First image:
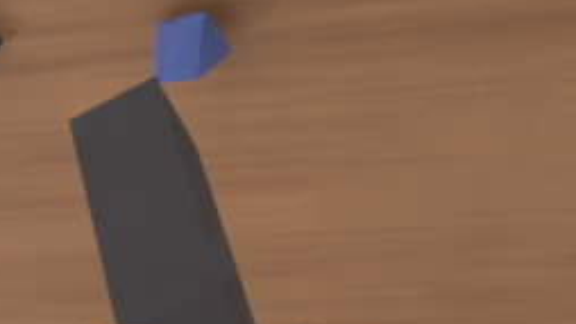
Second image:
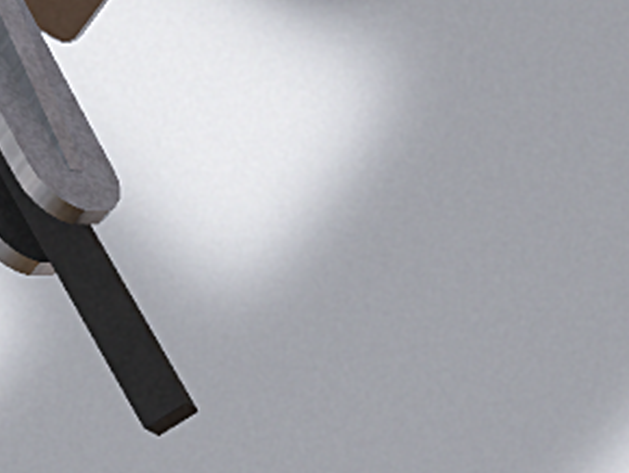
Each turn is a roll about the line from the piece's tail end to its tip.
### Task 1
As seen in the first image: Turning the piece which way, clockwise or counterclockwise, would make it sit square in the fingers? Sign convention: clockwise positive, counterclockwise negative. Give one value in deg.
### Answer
32
